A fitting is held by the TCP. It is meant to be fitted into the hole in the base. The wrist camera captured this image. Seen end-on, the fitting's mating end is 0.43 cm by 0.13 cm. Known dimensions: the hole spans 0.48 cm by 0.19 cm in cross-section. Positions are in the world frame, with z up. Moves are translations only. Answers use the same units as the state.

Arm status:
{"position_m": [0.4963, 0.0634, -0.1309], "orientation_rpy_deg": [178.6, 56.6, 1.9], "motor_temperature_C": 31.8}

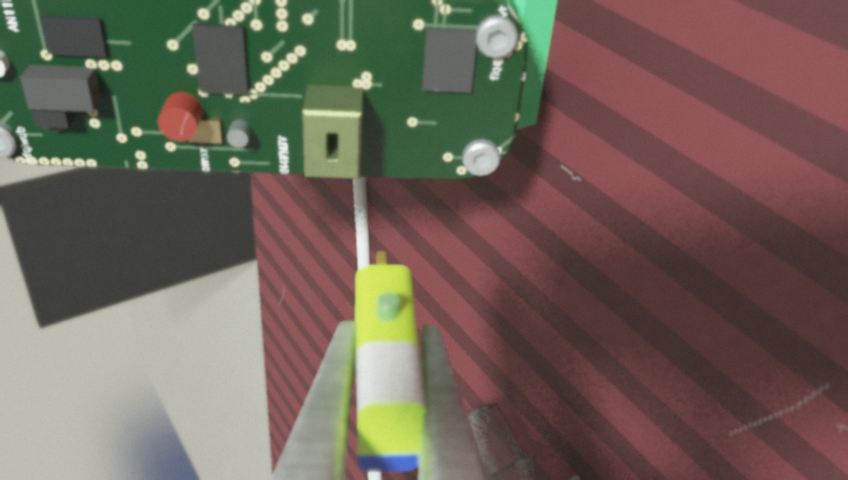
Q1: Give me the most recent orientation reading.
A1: [178.6, 56.6, 1.9]
